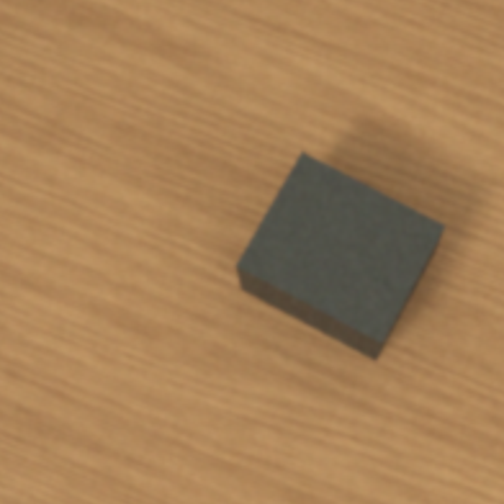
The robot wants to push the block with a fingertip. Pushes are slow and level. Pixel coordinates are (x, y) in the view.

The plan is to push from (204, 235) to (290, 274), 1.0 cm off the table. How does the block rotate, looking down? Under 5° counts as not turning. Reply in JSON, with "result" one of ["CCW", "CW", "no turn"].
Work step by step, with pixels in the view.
In the view, it goes mostly right.
The center of mass is at (339, 258). Projected to the push's height, it's at (339, 263).
The push's line passes below the center of mass.
Pushing right, below the center of mass, turns it counterclockwise.
Answer: {"result": "CCW"}
